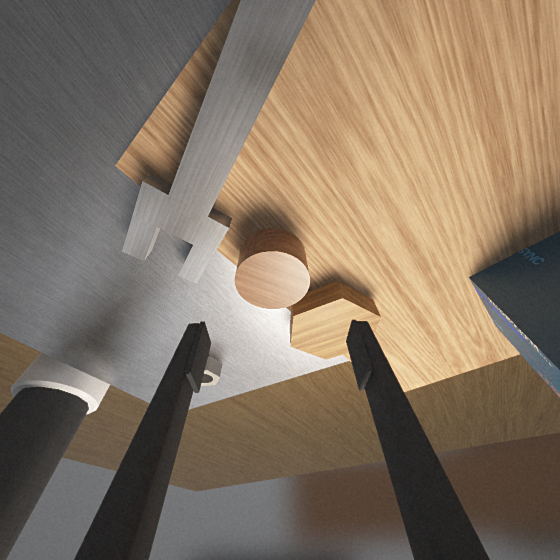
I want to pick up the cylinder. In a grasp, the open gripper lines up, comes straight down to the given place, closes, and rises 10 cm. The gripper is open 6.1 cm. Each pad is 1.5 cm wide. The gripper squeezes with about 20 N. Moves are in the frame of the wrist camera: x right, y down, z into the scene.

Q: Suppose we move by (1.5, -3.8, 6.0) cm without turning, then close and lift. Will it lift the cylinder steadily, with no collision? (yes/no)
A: no
